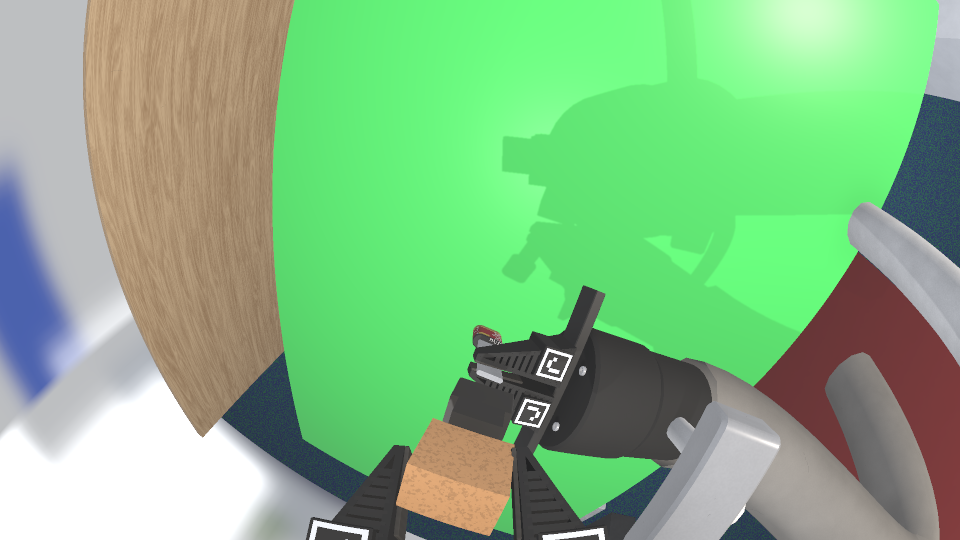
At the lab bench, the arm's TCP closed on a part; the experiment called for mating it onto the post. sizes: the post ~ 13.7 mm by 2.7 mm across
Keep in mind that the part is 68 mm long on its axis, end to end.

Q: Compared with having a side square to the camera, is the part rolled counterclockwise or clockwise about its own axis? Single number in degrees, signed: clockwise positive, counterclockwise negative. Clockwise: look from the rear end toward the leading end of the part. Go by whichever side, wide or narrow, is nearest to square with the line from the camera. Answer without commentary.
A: 2.1
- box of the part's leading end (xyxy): [451, 376, 514, 420]
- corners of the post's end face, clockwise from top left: [478, 369], [503, 379], [501, 384], [475, 374]

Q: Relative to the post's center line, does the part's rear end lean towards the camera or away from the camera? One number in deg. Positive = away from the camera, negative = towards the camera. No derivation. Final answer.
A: 0.1
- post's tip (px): [489, 376]

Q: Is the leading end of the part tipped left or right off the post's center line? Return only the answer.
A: right
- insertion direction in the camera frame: [0.00, -0.06, 1.00]
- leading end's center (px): [482, 398]
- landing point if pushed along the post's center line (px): [482, 380]

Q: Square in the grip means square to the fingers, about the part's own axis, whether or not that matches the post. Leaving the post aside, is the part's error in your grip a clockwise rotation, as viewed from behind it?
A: Yes

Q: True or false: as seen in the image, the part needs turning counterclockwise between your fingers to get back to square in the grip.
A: True
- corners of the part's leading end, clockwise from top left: [460, 376], [514, 394], [504, 420], [451, 402]

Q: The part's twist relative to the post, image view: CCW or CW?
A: CCW

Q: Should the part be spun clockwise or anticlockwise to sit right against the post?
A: clockwise
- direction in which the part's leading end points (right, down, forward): [0.13, -0.07, 0.99]

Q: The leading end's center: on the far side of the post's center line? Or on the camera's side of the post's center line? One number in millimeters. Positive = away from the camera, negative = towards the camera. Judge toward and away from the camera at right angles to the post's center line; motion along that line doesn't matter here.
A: 1.9
